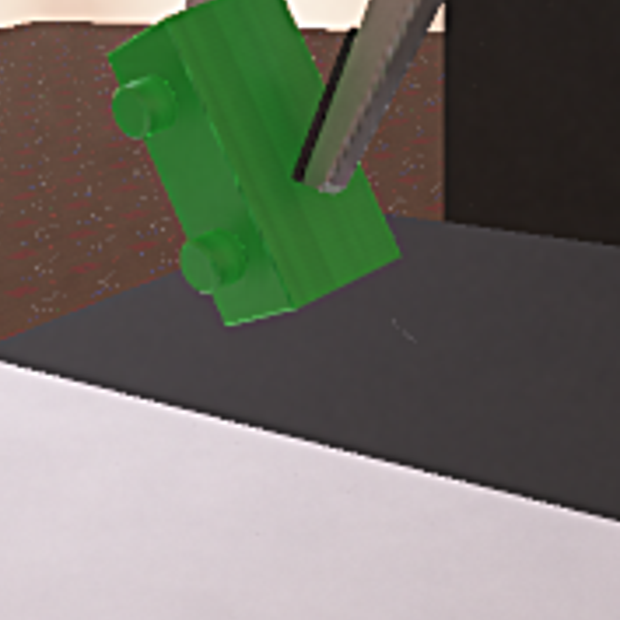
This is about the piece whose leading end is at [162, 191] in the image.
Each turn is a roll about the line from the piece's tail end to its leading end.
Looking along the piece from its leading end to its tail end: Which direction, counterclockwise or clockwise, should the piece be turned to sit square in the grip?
Clockwise
